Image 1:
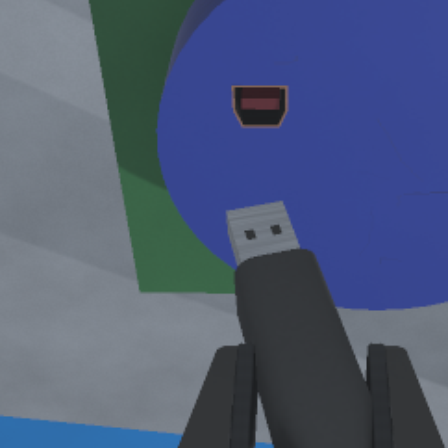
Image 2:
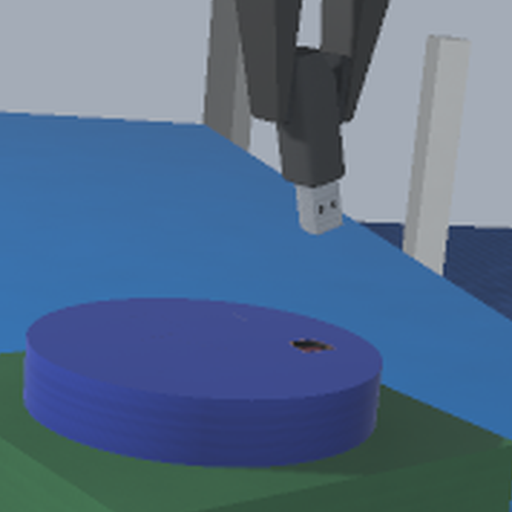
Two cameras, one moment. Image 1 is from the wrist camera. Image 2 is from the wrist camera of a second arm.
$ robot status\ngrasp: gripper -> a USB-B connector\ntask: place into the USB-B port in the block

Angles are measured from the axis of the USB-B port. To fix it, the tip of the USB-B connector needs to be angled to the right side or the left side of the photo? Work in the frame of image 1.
It needs to be angled to the right side.

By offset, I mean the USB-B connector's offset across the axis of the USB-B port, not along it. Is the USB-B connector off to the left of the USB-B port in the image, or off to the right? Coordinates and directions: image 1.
It's off to the right.

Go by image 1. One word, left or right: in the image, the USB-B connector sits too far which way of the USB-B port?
right

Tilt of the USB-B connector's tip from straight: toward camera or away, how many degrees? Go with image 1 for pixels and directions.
Away, 1.8°
